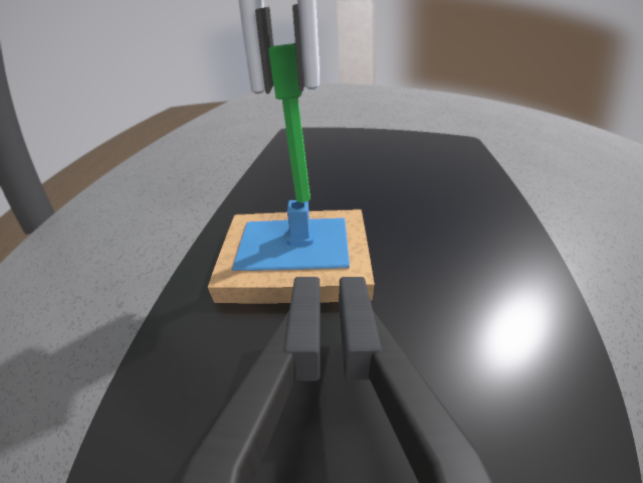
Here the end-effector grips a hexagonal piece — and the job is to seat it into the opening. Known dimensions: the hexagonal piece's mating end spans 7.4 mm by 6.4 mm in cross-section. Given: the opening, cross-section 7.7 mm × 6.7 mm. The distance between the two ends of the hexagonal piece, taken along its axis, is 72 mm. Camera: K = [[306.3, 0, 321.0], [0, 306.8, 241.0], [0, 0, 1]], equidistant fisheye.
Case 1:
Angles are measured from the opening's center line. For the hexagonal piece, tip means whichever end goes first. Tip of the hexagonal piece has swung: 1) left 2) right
2
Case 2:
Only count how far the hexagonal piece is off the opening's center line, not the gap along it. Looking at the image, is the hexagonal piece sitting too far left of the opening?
No
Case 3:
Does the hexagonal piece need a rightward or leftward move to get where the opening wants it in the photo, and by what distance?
Leftward, 3.1 mm
